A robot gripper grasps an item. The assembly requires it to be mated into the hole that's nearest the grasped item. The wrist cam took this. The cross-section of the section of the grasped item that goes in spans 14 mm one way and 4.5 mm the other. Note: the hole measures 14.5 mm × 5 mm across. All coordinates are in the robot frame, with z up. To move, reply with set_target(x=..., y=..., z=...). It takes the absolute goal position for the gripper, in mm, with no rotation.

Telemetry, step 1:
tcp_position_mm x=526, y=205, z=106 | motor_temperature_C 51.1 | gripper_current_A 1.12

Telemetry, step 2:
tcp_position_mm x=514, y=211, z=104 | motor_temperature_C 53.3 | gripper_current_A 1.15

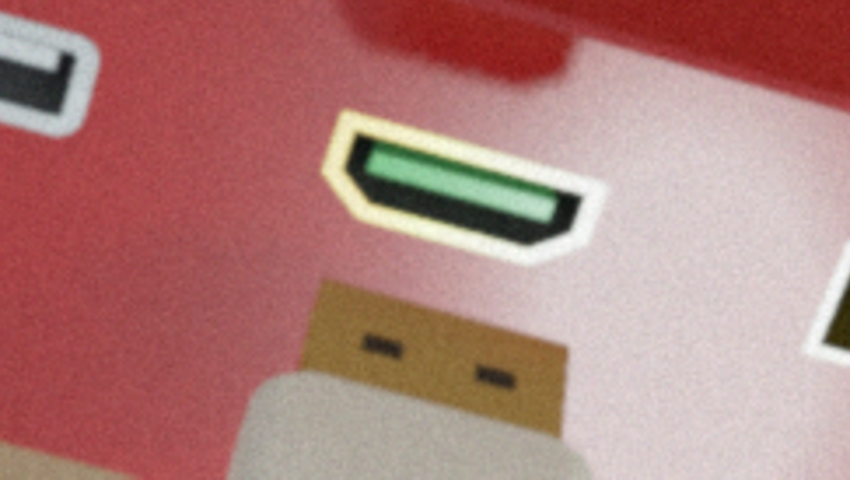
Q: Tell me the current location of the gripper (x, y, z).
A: x=514, y=211, z=104
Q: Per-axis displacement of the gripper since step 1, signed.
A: x=-12, y=6, z=-2
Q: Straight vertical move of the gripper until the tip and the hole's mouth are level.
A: set_target(x=514, y=211, z=91)
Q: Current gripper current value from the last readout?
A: 1.15 A
